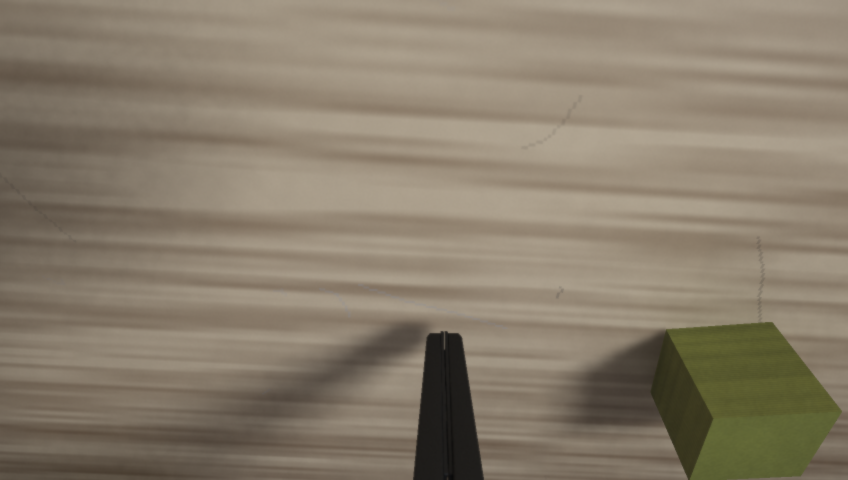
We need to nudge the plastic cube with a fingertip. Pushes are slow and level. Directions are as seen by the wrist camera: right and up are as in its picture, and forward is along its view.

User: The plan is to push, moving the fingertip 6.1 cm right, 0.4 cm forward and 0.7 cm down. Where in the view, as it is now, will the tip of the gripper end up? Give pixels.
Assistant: (705, 369)

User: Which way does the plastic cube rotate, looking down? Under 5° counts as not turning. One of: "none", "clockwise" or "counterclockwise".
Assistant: clockwise
